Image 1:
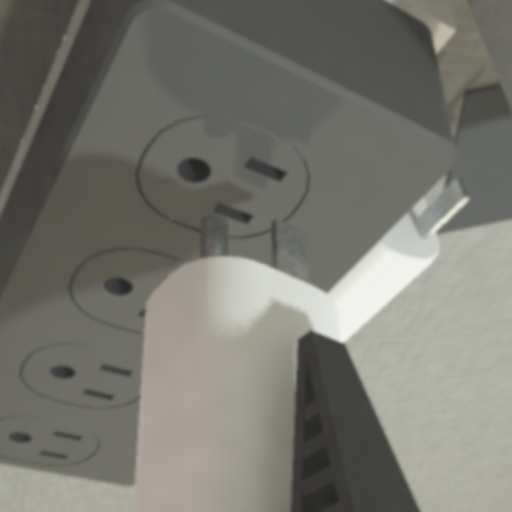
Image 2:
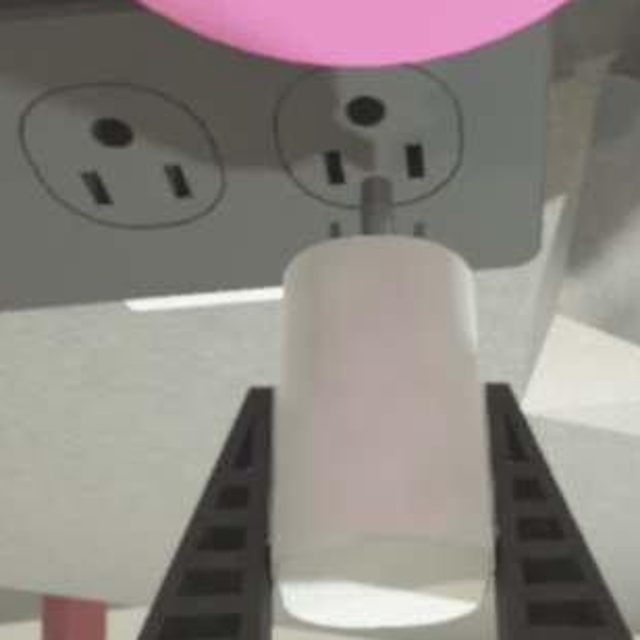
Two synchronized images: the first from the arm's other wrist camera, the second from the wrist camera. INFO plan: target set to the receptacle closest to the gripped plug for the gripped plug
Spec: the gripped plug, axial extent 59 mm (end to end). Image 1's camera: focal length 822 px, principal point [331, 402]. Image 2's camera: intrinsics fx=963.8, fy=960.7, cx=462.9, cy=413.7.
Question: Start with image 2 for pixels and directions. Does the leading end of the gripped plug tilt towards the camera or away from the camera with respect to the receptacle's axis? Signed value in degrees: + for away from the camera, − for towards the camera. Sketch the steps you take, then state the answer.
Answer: Leading end at [376, 212]
50 mm back along its center line: [383, 519]
If it were straight, that would be at [391, 518]
The difference has a component of 0.2 px away from the camera
At about 3.19 px/mm, that's 0.2 / 3.19 = 0.1 mm
Its tail end leans asin(0.1 / 50) = 0° that way
Answer: 0
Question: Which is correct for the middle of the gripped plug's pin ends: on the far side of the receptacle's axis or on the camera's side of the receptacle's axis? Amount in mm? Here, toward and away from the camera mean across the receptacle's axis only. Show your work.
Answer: Image 2: leading end at [376, 212], receptacle at [370, 140]
Image 1: leading end at [243, 234], receptacle at [223, 182]
Let g be the gap along the axis, d the offset away from image 2's camera, and s the offset to the right in image 2
s ≈ 0.5 mm
In image 2 it looks 10.3 mm out along the axis: 0.7 g + 0.71 d = 10.3
In image 1 it looks 3.3 mm across the axis (right is positive): 0.85 d + 0.53 s = 3.3
Solving: g = 11.1 mm, d = 3.6 mm
Answer: far side, 3.6 mm
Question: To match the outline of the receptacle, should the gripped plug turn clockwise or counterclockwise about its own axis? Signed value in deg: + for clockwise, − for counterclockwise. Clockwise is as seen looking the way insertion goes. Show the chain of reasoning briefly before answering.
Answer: Across its leading end, its midline runs from [329, 212] to [424, 212]
Matched to the receptacle, that would run from [329, 215] to [424, 208]
So it's rolled about 6° clockwise
Answer: -6
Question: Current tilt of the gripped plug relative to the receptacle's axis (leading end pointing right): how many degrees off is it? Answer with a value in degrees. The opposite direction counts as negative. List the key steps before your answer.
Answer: Leading end at [376, 212]
50 mm back along its center line: [383, 519]
If it were straight, that would be at [391, 518]
The difference has a component of 8.1 px left
At about 8.06 px/mm, that's 8.1 / 8.06 = 1.0 mm
Its tail end leans asin(1.0 / 50) = 1° that way, so its leading end points right
Answer: 1
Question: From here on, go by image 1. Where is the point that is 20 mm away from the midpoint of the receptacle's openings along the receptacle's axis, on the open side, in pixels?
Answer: [224, 268]
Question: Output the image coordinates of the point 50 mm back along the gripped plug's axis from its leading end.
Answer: [245, 496]
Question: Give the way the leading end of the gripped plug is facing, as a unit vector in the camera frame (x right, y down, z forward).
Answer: [-0.06, -0.87, 0.49]
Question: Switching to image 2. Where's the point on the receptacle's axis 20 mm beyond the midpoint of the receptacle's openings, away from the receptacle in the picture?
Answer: [375, 243]
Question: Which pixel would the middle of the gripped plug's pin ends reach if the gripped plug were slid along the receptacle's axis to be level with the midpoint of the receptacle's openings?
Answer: [374, 158]
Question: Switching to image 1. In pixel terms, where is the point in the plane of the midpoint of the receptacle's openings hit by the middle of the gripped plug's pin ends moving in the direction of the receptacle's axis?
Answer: [242, 188]
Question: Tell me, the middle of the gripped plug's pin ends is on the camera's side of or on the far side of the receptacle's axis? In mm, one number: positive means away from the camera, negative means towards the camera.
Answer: 1.6
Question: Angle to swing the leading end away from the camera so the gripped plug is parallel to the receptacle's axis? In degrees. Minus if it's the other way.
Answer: 1
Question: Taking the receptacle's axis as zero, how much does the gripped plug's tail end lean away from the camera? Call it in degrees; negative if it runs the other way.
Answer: 1
